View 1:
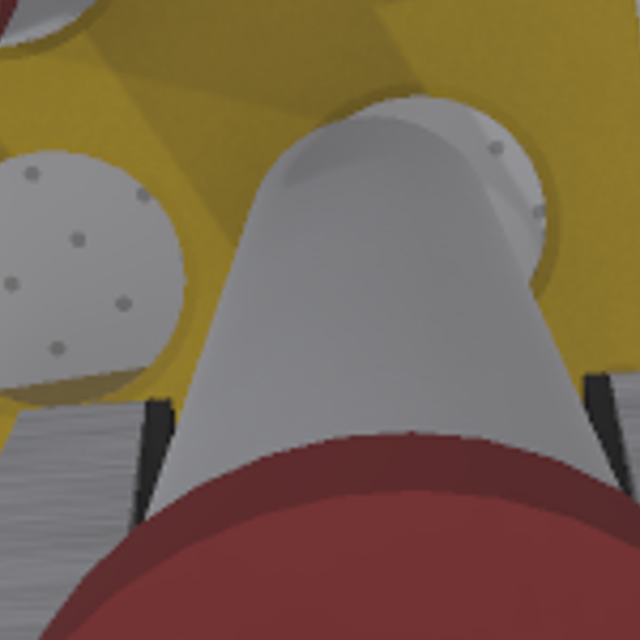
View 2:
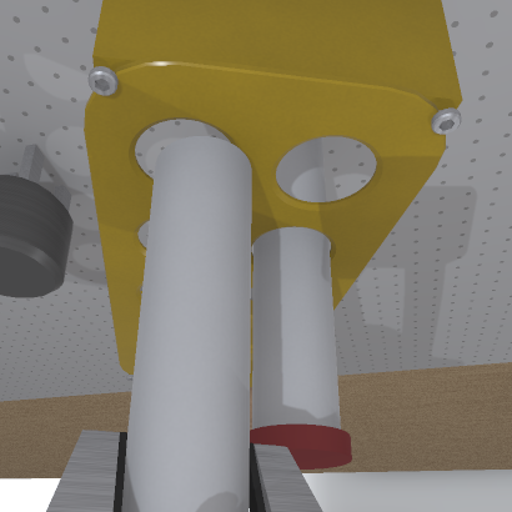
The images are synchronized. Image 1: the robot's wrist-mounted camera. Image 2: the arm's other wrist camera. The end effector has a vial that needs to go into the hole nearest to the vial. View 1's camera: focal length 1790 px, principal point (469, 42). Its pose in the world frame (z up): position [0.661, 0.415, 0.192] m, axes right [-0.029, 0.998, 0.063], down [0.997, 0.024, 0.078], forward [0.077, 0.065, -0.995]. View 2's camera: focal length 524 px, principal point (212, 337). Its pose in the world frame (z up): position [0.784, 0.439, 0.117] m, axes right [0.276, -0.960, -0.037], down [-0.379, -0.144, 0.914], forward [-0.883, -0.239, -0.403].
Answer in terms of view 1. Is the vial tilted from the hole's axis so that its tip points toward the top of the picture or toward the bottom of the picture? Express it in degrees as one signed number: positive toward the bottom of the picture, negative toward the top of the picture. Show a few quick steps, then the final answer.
Tip at (372, 237)
50 mm back along its center line: (379, 386)
If it were straight, that would be at (379, 386)
The difference has a component of 0.0 px toward the bottom of the picture
At about 15.67 px/mm, that's 0.0 / 15.67 = 0.0 mm
Its rear end leans asin(0.0 / 50) = 0° that way
Answer: 0

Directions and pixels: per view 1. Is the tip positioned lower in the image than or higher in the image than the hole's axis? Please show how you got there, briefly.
Tip at (372, 237), hole at (419, 225)
Gap along the axis ≈ 1.7 mm
Pushed straight in, it lands at (371, 234)
Its miss has a component of 8.0 px toward the bottom of the picture
Scale that way ≈ 10.81 px/mm
Offset = 8.0 / 10.81 = 0.7 mm
Answer: lower
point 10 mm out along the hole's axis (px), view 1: (423, 246)
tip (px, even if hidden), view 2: (203, 168)
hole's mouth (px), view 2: (185, 161)
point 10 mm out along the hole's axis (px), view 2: (182, 196)
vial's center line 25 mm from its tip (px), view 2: (198, 260)
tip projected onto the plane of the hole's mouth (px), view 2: (203, 163)
